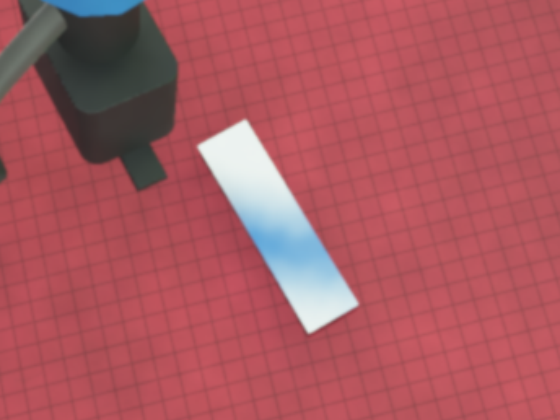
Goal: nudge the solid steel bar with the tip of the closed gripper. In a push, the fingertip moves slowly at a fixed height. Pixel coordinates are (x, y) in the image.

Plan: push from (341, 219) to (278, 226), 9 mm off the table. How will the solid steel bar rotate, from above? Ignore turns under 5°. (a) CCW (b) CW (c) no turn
c
